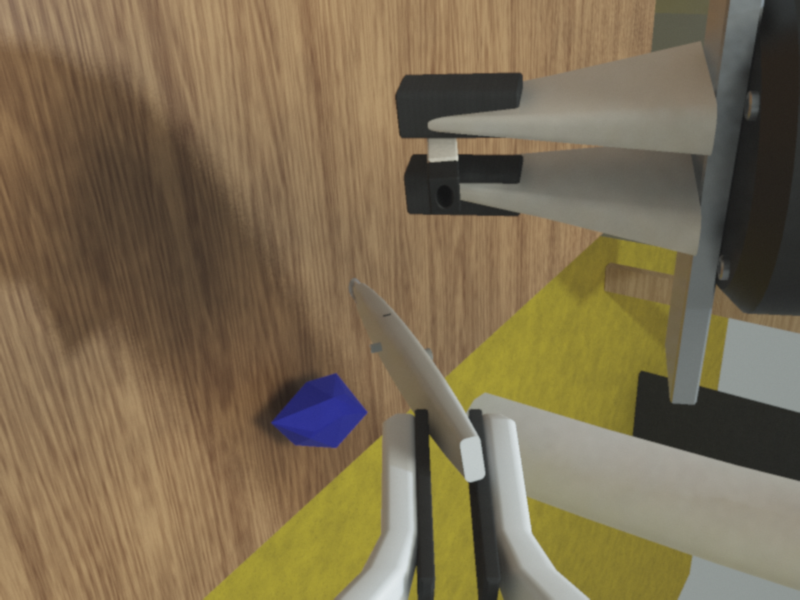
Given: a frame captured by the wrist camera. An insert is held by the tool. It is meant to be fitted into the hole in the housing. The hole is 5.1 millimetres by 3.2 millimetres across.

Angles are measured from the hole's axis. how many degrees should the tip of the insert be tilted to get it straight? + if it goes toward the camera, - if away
+20.6°
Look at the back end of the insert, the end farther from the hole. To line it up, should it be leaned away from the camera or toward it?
Away
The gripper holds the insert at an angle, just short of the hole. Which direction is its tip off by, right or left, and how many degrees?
Left, 14.2 degrees
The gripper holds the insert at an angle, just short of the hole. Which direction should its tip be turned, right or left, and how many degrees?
Right, 14.2 degrees
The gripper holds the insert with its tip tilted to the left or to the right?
The tip is tilted to the left.
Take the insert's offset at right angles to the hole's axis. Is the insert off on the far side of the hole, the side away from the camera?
Yes
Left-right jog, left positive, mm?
-17 mm
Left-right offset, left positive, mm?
17 mm
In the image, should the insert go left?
No
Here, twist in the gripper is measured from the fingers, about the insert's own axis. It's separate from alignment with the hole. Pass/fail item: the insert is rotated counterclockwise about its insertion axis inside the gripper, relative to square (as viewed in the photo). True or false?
True
